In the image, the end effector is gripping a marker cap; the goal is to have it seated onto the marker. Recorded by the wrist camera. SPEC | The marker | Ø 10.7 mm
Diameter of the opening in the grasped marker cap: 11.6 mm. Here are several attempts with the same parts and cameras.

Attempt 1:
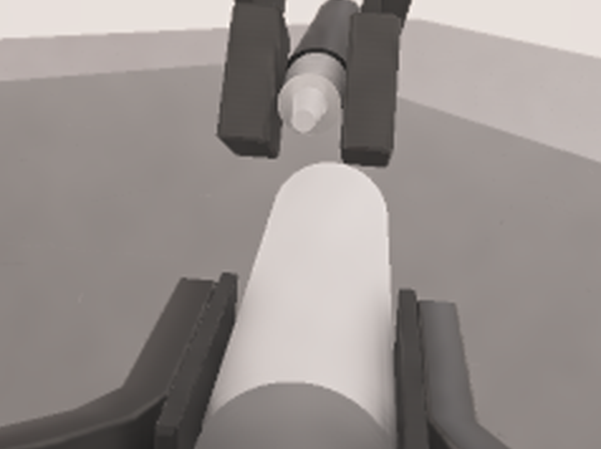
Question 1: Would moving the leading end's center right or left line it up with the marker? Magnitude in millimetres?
Left, 6.4 mm
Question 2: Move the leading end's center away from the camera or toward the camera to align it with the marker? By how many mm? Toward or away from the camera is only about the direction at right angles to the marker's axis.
Toward, 5.5 mm
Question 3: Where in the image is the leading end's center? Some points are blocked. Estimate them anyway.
(329, 217)
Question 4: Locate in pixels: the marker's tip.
(303, 120)
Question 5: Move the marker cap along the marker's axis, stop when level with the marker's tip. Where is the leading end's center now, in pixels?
(337, 169)

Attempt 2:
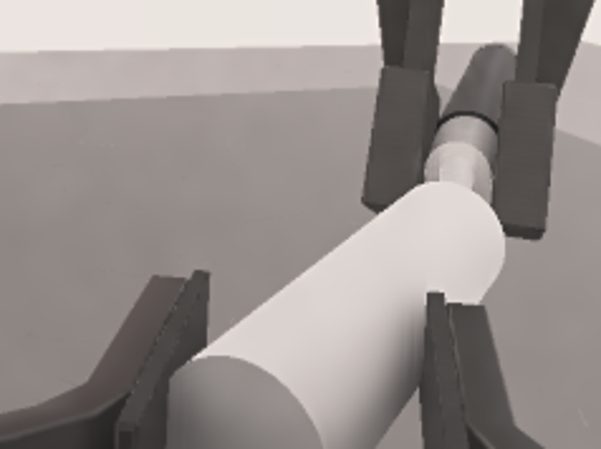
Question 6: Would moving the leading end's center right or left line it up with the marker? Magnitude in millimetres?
Left, 1.3 mm
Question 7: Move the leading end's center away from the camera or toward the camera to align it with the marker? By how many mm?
Away, 0.6 mm
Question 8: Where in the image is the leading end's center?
(447, 238)
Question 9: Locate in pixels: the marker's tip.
(450, 194)
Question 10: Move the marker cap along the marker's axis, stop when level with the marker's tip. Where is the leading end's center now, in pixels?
(461, 194)

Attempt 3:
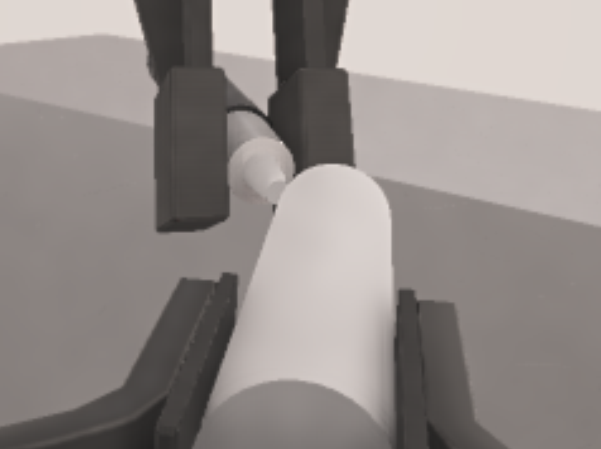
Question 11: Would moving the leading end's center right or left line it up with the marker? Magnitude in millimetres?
Left, 4.0 mm
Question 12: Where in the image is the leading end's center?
(333, 218)
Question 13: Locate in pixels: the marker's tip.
(278, 192)
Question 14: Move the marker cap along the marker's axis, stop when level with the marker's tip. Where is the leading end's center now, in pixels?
(308, 191)

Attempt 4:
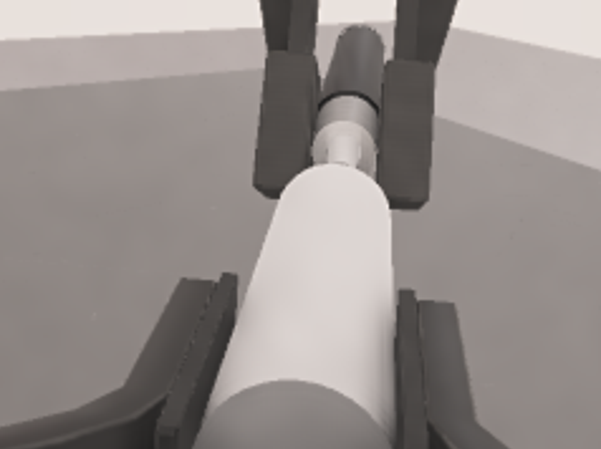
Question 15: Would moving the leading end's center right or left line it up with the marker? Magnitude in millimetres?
0.0 mm
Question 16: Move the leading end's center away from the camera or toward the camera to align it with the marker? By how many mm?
0.0 mm
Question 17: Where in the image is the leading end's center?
(333, 218)
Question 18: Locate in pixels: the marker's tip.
(340, 172)
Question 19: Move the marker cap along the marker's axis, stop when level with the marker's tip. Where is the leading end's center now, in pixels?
(340, 172)

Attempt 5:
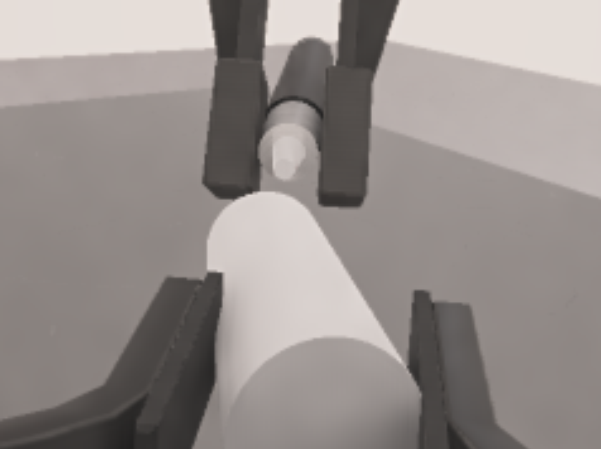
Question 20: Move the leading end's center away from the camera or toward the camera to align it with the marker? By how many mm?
Toward, 1.6 mm
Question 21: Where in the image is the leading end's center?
(264, 248)
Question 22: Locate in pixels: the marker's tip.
(283, 169)
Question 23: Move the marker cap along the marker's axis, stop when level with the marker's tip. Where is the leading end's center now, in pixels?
(281, 179)

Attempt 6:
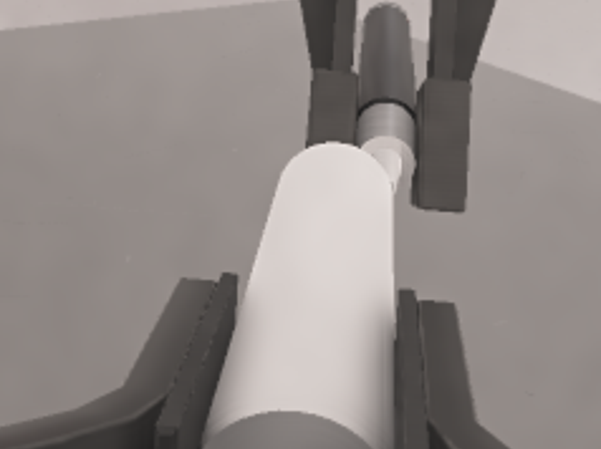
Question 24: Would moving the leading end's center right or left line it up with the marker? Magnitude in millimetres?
Right, 6.6 mm
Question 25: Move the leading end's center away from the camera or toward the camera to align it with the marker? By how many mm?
Away, 10.8 mm
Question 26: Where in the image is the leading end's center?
(334, 195)
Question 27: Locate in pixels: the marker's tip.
(385, 189)
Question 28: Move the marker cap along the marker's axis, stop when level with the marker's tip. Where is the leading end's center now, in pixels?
(345, 118)

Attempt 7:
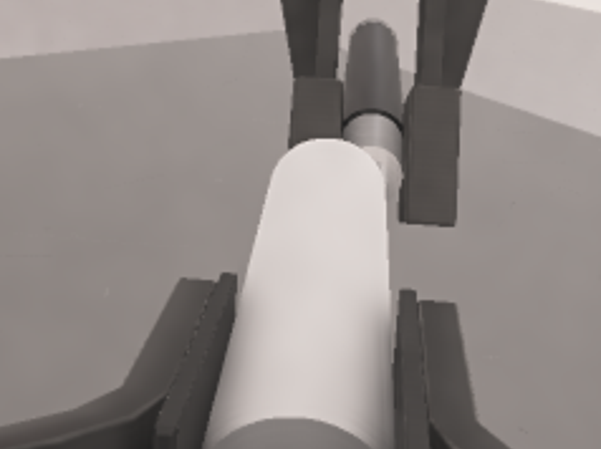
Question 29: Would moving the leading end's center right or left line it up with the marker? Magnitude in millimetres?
Right, 5.6 mm
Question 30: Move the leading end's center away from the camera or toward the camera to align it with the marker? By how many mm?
Away, 9.1 mm
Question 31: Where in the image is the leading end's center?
(327, 191)
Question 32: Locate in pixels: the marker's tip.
(370, 201)
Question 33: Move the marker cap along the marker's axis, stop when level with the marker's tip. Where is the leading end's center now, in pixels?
(335, 136)

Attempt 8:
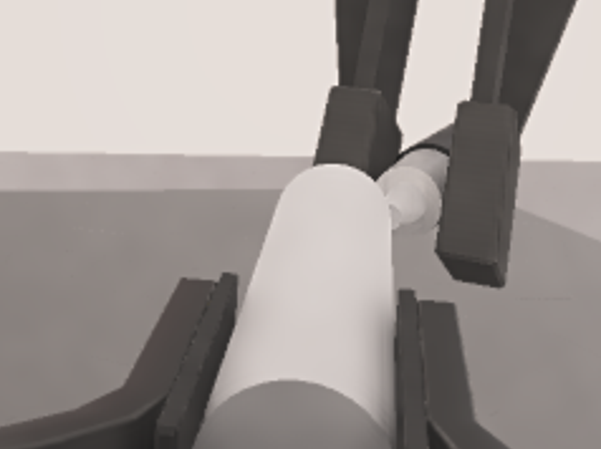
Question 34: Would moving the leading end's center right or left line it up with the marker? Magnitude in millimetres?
Right, 5.5 mm
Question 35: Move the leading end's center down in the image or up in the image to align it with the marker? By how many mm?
Down, 0.5 mm
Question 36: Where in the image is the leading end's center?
(333, 218)
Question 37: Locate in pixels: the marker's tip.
(388, 217)
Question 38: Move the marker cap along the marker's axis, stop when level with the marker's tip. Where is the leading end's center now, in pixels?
(345, 210)
